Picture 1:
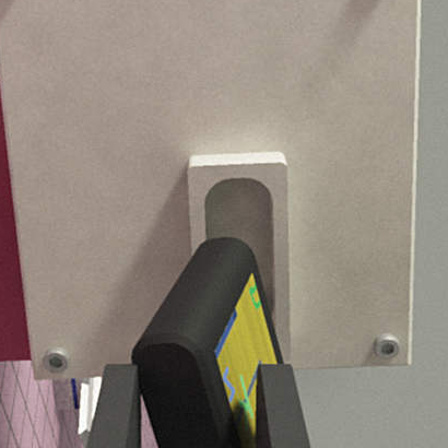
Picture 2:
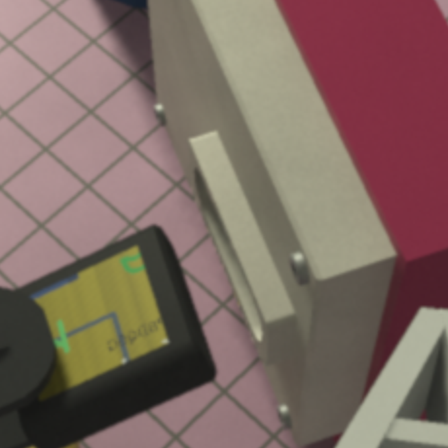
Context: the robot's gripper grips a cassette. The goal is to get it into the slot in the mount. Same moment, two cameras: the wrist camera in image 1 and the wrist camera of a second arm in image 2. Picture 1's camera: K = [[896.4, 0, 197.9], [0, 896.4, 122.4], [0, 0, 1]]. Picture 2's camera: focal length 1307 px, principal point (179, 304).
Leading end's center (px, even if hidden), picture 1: (243, 323)
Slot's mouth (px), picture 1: (240, 267)
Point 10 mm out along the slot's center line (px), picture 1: (243, 291)
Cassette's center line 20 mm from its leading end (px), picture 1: (217, 383)
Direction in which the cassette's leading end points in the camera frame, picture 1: [0.27, -0.29, 0.92]
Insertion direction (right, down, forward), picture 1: [0.00, -0.29, 0.96]
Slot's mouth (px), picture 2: (226, 252)
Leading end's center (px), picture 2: (187, 297)
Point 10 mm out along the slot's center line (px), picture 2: (177, 268)
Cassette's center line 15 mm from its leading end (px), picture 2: (116, 330)
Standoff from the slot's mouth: 0.0101 m
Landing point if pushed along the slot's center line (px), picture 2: (238, 281)
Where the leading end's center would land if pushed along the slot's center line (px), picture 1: (241, 297)
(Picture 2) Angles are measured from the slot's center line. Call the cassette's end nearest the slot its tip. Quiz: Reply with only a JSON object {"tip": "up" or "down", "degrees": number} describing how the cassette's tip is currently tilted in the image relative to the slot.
{"tip": "up", "degrees": 7}
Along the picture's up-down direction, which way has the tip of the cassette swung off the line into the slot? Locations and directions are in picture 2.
Upward
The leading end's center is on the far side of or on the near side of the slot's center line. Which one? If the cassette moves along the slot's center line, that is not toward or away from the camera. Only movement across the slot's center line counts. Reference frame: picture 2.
Near side
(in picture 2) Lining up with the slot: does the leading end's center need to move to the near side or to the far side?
Far side
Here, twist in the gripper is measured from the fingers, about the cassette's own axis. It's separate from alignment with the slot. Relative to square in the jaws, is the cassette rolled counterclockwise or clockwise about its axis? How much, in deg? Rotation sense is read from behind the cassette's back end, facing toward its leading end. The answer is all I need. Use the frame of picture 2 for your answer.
16° counterclockwise
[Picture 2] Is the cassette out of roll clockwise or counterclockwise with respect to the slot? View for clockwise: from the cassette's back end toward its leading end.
Counterclockwise
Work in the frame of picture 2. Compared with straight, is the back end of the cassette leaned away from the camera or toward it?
Away from the camera
